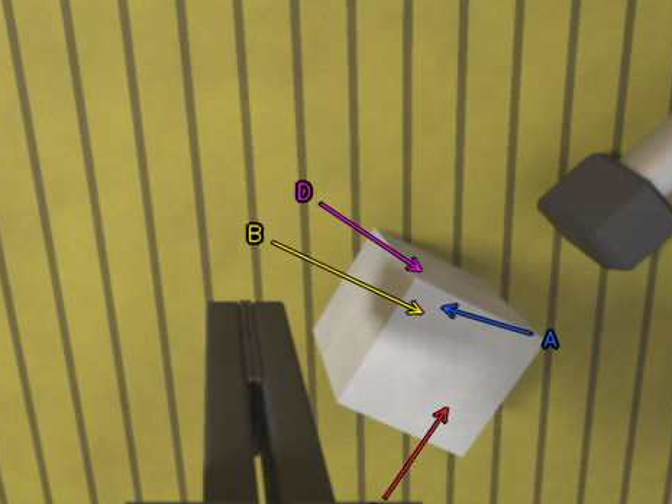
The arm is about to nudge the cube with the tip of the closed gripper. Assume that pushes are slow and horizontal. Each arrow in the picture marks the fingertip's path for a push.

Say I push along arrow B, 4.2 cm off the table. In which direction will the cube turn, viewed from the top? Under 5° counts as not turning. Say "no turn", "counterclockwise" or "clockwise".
clockwise
